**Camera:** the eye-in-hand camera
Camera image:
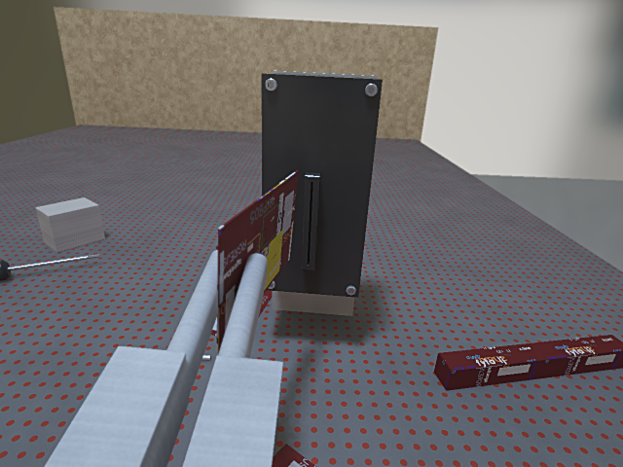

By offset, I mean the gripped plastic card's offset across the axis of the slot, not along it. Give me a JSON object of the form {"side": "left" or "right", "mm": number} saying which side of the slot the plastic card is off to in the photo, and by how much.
{"side": "left", "mm": 10.8}
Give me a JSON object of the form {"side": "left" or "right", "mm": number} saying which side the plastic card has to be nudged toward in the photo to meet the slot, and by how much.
{"side": "right", "mm": 10.8}
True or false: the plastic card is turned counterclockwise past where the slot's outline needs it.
False
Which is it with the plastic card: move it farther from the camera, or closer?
Move it farther from the camera, 8.2 mm.
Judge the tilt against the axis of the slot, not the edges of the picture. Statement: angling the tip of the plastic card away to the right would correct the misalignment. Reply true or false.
false
